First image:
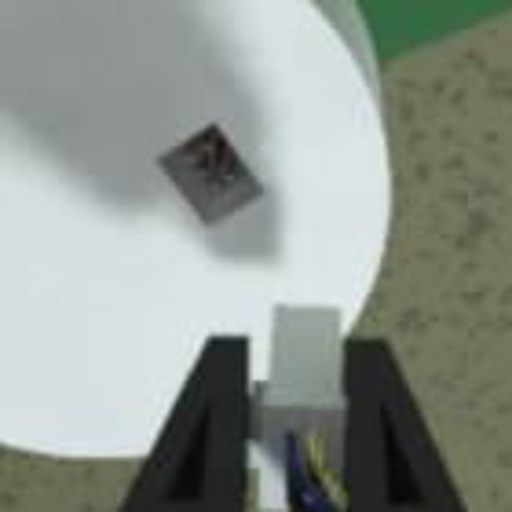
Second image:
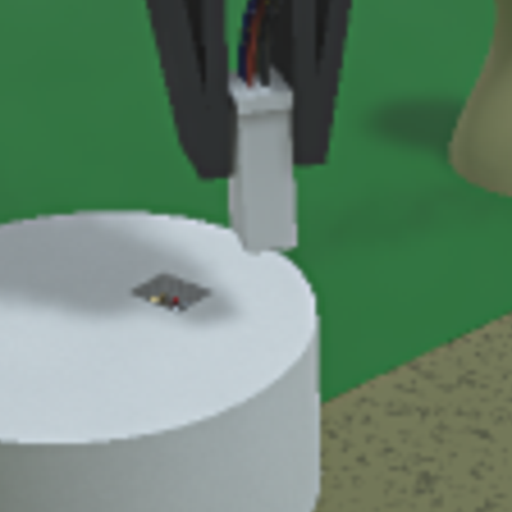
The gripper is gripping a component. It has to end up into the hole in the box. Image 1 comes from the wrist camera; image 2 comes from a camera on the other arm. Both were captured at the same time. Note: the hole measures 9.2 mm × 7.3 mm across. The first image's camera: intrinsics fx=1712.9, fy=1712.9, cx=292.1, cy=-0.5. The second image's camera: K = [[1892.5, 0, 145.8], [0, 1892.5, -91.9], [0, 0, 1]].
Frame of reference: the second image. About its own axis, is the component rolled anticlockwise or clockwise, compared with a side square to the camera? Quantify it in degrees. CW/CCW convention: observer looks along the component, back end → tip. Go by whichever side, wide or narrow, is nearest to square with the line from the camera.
Unclear from this view: probably between 13.0 degrees clockwise and 19.0 degrees anticlockwise. A closer look or another angle would help.
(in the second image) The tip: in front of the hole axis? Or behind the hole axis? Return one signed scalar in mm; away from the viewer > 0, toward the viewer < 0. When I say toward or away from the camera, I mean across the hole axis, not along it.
-10
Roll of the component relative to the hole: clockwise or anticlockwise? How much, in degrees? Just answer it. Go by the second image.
36.1 degrees clockwise
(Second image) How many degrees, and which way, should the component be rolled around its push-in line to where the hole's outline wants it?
36.1° counterclockwise.
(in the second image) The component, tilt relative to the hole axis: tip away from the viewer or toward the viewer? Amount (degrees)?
1.1 degrees toward
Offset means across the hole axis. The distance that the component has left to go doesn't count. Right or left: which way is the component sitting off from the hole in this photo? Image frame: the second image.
right
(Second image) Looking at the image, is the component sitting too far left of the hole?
No
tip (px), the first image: (306, 344)
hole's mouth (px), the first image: (211, 176)
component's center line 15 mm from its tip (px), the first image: (303, 423)
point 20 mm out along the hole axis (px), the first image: (198, 263)
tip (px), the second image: (263, 237)
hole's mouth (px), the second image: (170, 292)
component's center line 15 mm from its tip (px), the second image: (257, 127)
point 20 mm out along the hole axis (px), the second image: (163, 154)
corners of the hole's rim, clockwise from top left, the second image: (127, 292), (163, 272), (214, 291), (178, 313)
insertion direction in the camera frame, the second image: [0.05, 0.96, 0.28]
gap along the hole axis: 12 mm
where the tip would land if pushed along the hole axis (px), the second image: (266, 324)
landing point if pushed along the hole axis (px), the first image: (306, 286)
